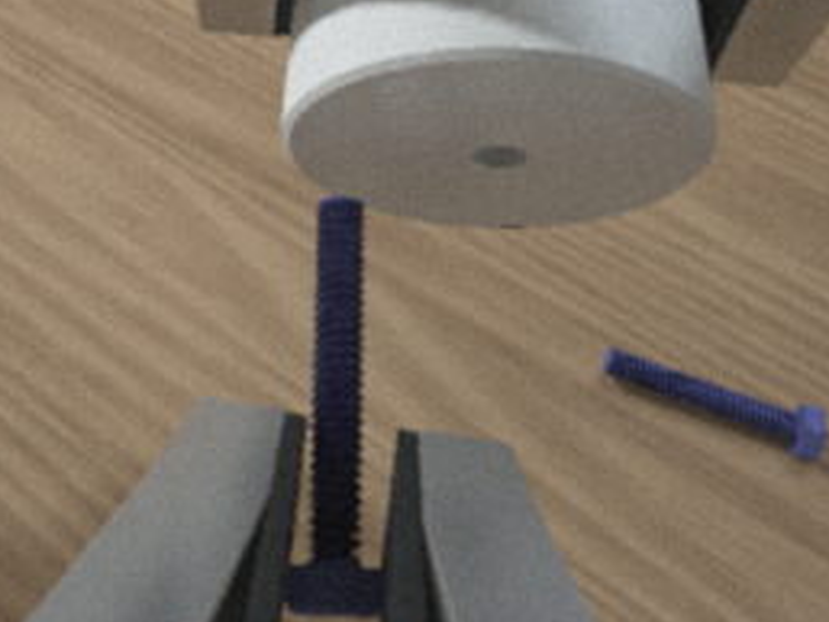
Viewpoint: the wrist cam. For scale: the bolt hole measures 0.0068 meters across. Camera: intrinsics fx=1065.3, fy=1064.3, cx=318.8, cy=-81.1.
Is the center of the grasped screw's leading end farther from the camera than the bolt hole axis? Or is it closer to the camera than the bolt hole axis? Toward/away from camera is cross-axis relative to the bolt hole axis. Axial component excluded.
Closer
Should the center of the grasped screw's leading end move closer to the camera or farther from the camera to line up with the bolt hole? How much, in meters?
Farther, 0.004 m
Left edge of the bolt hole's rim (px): (472, 156)
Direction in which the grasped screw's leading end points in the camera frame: [0.03, -0.82, 0.58]
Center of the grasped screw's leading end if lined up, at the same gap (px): (502, 220)
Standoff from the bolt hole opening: 0.008 m
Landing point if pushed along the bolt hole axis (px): (344, 140)
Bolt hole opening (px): (500, 157)
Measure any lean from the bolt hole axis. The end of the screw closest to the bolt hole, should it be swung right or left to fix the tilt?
It should be swung right.
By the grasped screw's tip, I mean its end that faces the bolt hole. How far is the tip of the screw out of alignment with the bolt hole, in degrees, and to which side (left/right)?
2.2 degrees, left
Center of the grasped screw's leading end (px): (341, 203)
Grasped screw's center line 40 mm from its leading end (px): (334, 600)
